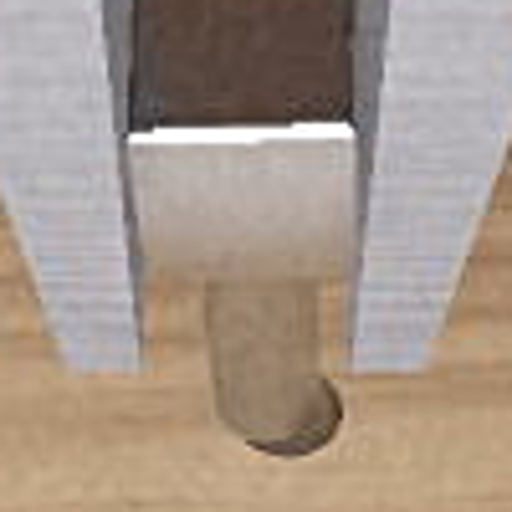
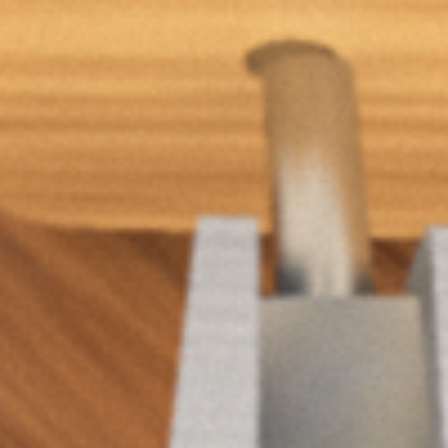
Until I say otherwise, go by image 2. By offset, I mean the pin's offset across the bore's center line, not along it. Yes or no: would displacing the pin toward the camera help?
Yes

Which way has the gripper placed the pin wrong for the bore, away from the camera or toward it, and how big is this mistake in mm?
Away from the camera, 0.8 mm.

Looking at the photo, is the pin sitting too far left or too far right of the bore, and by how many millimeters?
Too far right, 1.6 mm

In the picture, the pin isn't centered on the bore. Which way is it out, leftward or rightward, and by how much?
Rightward, 1.6 mm

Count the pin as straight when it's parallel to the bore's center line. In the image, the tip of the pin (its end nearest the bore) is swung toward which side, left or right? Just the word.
left

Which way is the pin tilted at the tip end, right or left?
Left
